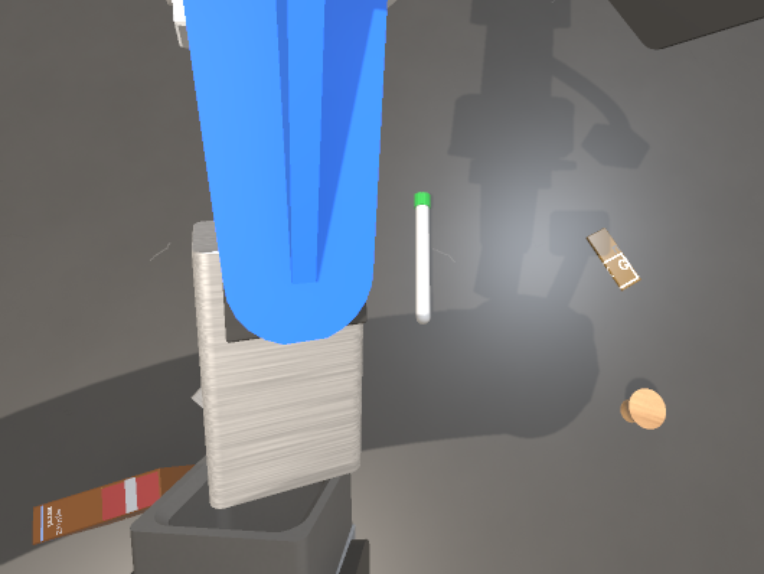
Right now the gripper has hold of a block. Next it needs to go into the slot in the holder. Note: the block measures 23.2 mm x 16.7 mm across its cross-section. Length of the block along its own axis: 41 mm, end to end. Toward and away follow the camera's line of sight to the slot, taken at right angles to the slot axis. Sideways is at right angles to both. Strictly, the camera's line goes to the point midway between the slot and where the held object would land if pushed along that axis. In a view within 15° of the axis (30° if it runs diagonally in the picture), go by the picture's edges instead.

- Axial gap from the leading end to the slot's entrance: 12.0 mm
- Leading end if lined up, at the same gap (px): (248,429)
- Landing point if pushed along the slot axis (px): (287,520)
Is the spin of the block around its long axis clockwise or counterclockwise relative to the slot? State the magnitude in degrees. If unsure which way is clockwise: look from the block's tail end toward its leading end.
Counterclockwise, 32°
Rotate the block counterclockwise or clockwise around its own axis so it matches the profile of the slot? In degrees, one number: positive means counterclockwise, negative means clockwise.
-32
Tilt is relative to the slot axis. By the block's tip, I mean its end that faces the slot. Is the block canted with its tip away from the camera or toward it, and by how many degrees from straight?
Tip away from the camera, 9°
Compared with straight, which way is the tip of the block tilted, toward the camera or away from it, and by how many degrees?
Away from the camera, 9°
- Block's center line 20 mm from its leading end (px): (281,352)
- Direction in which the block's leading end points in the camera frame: [-0.07, 0.97, 0.25]
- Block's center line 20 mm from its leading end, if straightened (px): (279,344)
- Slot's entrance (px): (251,488)
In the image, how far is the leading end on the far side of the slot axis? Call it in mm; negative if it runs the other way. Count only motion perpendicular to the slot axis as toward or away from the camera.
-12.1
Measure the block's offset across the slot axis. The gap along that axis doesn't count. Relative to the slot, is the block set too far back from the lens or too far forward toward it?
Too far forward toward the lens, 12.1 mm.
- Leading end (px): (284,455)
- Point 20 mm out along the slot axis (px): (246,389)
